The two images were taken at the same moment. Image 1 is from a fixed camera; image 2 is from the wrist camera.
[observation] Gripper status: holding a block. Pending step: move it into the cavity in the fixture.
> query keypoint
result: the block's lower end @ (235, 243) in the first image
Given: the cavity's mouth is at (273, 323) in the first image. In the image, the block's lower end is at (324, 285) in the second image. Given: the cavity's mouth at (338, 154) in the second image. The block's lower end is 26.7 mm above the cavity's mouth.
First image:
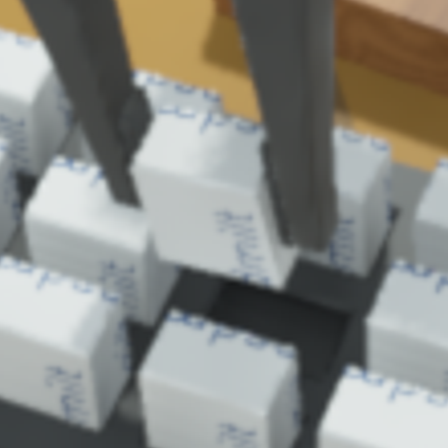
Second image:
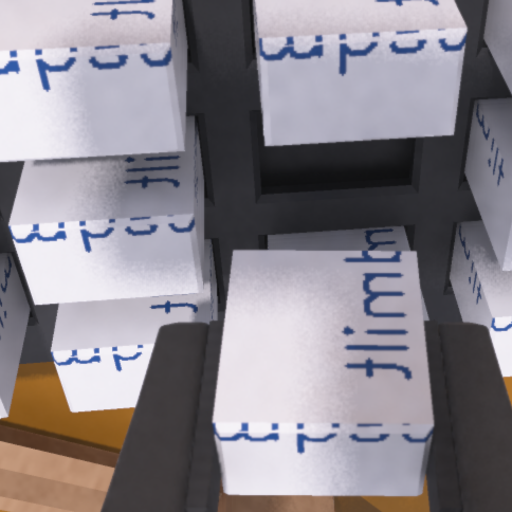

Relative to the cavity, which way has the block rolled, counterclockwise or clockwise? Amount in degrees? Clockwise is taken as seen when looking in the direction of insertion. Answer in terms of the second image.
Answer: 0.0°
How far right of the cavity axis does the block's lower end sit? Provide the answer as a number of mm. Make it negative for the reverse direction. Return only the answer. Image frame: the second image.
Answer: -5
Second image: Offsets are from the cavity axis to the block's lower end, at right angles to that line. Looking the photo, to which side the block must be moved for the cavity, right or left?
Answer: Right
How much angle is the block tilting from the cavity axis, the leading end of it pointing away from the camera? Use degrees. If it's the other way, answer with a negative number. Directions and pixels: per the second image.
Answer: -1.2
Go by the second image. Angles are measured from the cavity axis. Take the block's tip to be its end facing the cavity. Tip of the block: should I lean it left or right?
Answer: Left.
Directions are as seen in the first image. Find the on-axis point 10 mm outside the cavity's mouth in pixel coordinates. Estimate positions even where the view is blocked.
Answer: (270, 292)
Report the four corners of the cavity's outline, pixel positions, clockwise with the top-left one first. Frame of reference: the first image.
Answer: (226, 272), (350, 310), (321, 377), (195, 336)
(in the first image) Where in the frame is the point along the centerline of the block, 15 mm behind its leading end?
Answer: (221, 193)
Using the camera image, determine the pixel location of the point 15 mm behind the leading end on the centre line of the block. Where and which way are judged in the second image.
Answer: (323, 372)
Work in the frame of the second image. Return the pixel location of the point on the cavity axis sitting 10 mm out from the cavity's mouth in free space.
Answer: (346, 192)
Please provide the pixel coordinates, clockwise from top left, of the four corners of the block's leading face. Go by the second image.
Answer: (239, 250), (409, 251), (402, 317), (246, 316)
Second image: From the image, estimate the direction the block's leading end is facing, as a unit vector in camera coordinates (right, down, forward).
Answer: [0.01, -0.72, 0.70]
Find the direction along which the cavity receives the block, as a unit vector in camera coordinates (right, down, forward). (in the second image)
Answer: [-0.10, -0.69, 0.72]
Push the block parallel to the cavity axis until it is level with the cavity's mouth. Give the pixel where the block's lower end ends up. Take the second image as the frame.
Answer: (307, 169)
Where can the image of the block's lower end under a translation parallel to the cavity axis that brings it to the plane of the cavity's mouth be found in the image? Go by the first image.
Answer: (243, 326)
